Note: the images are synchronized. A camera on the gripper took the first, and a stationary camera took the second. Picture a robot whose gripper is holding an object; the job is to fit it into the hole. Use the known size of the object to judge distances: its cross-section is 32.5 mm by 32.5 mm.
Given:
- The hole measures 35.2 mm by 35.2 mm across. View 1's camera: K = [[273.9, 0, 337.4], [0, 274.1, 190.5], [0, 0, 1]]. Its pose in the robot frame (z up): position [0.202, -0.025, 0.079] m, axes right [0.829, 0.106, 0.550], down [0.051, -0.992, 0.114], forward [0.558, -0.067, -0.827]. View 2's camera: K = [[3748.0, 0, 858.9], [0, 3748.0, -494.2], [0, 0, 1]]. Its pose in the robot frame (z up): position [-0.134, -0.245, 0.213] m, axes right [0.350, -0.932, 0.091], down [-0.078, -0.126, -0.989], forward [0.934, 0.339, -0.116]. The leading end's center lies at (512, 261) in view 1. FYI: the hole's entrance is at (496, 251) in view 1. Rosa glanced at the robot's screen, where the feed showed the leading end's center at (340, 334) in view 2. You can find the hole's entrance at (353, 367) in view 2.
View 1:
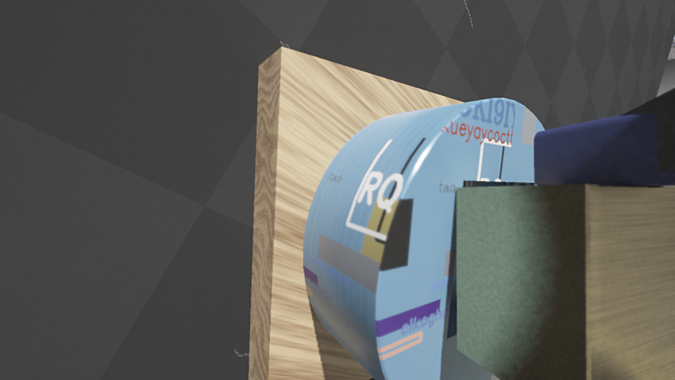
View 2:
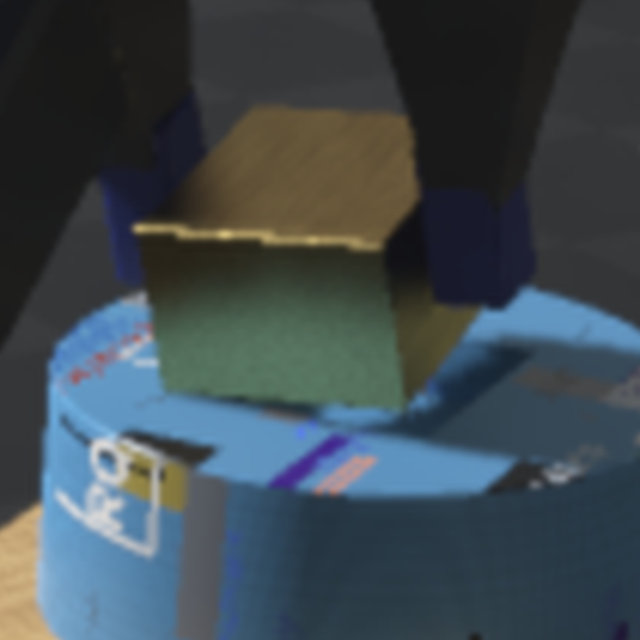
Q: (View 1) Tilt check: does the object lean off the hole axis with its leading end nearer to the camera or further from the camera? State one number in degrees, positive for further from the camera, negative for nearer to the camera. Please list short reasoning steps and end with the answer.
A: If it were straight, the object would be seen about 68° from end-on
It's seen about 54° from end-on
Its rear end leans 68 - 54 = 14° nearer to the camera, so its leading end points further from the camera
Answer: 14

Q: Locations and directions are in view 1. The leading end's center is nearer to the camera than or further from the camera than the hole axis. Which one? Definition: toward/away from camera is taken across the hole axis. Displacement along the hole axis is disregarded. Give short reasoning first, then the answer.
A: View 1: leading end at (512, 261), hole at (496, 251)
View 2: leading end at (340, 334), hole at (353, 367)
Let g be the gap along the axis, d the offset away from view 1's camera, and s the offset downward in view 1
s ≈ 1.0 mm
In view 1 it looks 3.4 mm out along the axis: 0.91 g + 0.41 d = 3.4
In view 2 it looks -2.0 mm across the axis (right is positive): 0.63 d + 0.78 s = -2.0
Solving: g = 5.7 mm, d = -4.4 mm
Answer: Nearer

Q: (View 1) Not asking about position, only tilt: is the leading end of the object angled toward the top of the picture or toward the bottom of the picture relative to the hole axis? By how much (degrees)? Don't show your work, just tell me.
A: Down, 3 degrees
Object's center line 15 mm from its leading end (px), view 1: (595, 281)
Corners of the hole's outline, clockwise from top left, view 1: (463, 180), (536, 182), (520, 303), (446, 339)
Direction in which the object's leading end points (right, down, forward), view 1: [-0.35, 0.01, 0.94]
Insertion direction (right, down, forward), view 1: [-0.55, -0.11, 0.83]
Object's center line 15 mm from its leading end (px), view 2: (323, 226)
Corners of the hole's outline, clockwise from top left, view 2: (161, 384), (288, 302), (536, 352), (424, 440)
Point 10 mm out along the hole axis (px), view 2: (359, 291)
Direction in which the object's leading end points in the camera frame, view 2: [0.09, 0.95, 0.29]
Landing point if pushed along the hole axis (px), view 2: (336, 378)
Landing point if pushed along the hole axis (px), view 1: (487, 253)
